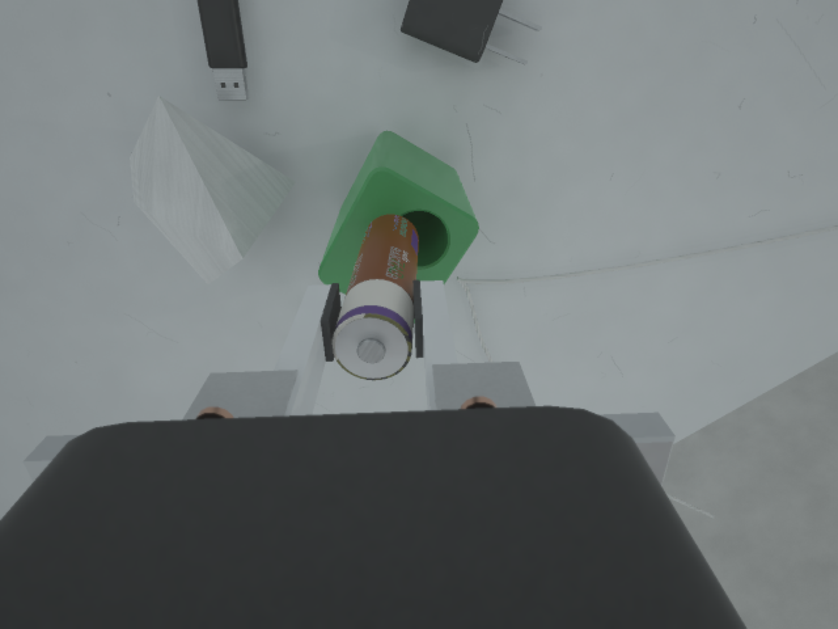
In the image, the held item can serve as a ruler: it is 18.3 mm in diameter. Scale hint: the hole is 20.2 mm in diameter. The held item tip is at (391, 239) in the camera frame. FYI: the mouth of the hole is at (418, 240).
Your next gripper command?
Swing the held item's back end 3.0° right, pivoting on its leading end. Move the held item 9.1 mm right. Then guide it straight in.
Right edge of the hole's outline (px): (448, 239)
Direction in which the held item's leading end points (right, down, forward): [0.03, -0.50, 0.87]
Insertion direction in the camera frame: [-0.02, -0.47, 0.88]
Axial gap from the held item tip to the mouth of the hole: 0.7 mm
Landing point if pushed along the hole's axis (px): (391, 239)
